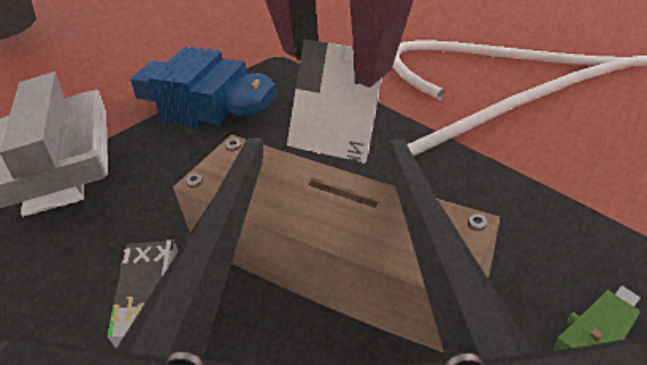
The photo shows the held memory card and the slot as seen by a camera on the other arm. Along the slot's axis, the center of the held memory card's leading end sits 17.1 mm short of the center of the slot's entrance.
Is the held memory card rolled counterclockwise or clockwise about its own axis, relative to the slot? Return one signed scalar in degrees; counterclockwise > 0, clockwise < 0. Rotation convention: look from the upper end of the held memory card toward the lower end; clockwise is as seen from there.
15

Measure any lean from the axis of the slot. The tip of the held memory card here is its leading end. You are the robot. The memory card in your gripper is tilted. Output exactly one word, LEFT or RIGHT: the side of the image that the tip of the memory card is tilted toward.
LEFT

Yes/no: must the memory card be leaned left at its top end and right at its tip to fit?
yes

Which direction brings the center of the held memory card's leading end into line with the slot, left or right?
Right

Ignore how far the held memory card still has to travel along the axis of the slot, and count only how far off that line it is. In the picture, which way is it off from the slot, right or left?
left

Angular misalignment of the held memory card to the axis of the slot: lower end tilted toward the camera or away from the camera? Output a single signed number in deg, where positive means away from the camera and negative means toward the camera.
-27

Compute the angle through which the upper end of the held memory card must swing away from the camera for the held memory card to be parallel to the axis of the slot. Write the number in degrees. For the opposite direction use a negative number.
-27

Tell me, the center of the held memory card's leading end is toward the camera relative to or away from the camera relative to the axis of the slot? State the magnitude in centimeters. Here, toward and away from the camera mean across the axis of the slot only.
Toward, 0.13 cm

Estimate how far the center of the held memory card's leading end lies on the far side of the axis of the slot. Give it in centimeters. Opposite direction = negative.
-0.13

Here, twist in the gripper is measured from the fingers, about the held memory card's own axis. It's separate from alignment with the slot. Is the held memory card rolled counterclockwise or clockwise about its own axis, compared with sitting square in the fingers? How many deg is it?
Counterclockwise, 21 degrees

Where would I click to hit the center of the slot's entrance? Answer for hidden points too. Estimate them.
(342, 192)

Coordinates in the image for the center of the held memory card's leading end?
(326, 154)

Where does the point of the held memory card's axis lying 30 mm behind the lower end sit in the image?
(343, 52)

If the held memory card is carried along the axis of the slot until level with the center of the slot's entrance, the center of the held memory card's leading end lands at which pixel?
(331, 196)

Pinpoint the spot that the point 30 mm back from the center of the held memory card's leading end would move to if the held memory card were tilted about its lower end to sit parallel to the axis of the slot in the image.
(315, 64)
